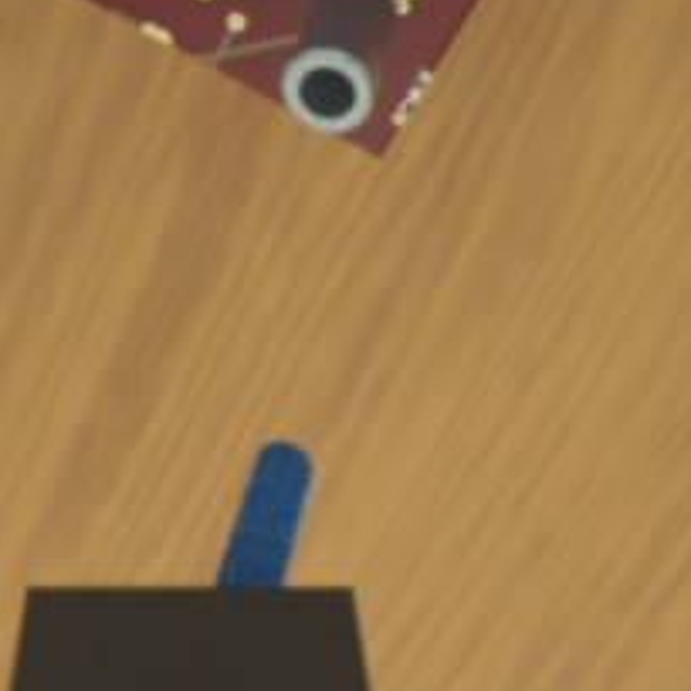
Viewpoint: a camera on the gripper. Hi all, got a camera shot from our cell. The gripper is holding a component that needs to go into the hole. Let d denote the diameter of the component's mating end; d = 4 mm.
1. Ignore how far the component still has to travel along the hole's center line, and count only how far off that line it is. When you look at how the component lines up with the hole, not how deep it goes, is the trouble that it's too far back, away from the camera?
Yes

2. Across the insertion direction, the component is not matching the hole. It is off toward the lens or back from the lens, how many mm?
Back from the lens, 3.7 mm.

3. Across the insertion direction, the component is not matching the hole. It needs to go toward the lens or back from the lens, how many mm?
Toward the lens, 3.7 mm.

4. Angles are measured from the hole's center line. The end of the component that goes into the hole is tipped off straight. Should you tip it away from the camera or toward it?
toward

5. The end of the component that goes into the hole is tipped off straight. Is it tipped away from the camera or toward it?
away

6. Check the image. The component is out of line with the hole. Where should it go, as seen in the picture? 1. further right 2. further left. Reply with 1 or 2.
2

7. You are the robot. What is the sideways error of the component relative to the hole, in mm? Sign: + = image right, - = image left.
+5.1 mm

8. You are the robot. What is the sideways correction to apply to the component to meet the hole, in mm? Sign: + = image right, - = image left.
-5.1 mm
